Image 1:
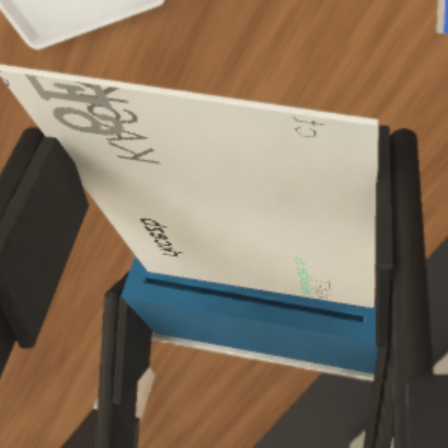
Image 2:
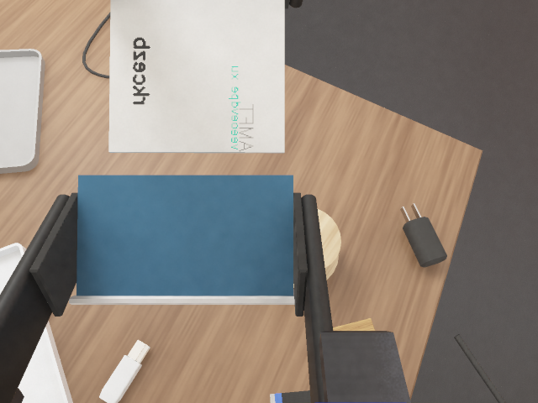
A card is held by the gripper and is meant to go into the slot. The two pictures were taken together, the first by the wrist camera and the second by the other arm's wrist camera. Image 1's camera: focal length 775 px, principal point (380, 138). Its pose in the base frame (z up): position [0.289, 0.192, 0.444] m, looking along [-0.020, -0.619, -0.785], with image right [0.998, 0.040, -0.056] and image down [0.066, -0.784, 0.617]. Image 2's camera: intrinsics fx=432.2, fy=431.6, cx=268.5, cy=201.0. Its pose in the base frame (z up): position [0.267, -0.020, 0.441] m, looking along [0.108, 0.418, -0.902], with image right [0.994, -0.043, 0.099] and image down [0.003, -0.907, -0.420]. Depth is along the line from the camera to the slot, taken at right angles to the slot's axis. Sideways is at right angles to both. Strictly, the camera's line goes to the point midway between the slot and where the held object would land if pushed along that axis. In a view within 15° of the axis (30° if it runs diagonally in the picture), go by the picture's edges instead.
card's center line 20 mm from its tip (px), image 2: (197, 88)
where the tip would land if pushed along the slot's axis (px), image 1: (263, 297)
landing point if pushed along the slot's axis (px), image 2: (197, 176)
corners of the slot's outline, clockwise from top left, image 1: (150, 277), (359, 315), (358, 320), (149, 282)
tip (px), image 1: (260, 287)
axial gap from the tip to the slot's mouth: 7.5 mm
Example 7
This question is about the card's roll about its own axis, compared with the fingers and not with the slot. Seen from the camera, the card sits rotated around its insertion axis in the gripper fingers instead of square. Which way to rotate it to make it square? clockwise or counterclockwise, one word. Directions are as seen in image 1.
counterclockwise
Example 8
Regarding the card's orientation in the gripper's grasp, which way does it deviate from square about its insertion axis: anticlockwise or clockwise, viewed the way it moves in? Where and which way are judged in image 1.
Clockwise
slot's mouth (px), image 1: (253, 298)
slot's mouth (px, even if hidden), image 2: (188, 176)
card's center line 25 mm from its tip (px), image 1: (245, 250)
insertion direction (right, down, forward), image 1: [-0.01, 0.48, 0.88]
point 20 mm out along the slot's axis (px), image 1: (241, 271)
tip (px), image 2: (197, 152)
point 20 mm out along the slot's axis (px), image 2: (189, 112)
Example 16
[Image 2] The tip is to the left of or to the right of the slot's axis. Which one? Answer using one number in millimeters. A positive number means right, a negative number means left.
2.5
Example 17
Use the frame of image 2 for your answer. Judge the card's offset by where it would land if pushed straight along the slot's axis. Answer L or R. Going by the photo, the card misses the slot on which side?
R
